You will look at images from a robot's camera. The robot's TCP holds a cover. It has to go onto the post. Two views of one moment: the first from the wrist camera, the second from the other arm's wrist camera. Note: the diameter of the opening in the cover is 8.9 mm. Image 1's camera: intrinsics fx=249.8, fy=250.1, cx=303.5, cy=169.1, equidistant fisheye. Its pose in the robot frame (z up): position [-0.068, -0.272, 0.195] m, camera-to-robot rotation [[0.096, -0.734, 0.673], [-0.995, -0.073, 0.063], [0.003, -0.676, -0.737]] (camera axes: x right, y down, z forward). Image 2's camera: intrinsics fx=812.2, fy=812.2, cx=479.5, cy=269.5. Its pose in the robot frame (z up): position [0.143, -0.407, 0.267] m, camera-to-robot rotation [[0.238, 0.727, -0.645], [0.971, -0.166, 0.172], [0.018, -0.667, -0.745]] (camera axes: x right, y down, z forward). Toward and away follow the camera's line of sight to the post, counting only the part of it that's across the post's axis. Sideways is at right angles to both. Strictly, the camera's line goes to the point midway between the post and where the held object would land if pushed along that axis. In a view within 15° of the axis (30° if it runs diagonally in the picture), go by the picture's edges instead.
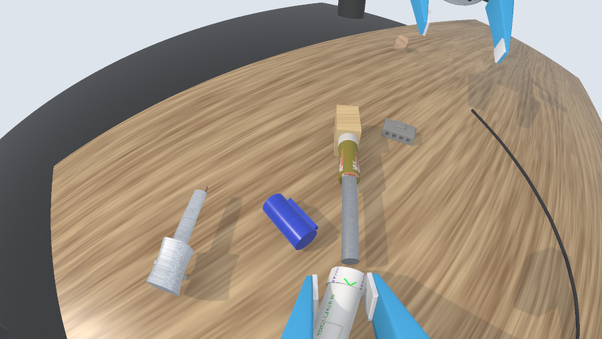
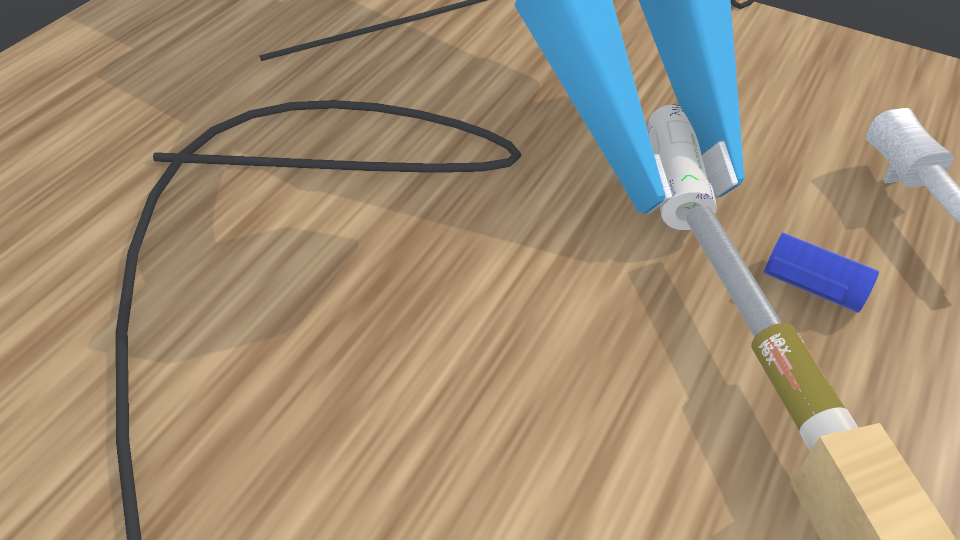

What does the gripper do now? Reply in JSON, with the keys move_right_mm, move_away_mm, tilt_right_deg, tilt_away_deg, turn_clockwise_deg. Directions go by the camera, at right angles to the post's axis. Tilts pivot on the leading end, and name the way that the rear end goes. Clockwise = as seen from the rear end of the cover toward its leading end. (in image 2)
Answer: {"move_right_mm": 2.1, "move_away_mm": -2.7, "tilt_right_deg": -13, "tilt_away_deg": -8, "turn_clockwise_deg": 0}
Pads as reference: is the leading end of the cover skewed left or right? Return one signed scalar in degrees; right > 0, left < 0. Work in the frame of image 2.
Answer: -20
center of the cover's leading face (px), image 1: (349, 274)
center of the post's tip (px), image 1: (350, 261)
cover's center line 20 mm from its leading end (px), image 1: (336, 313)
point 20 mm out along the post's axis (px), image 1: (349, 302)
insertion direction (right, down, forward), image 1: [0.10, -0.73, 0.67]
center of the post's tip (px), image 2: (698, 215)
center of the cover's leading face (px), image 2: (689, 211)
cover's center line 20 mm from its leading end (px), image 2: (680, 171)
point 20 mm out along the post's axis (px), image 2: (674, 175)
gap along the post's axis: 5 mm
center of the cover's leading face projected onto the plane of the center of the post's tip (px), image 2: (695, 222)
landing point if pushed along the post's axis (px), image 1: (349, 264)
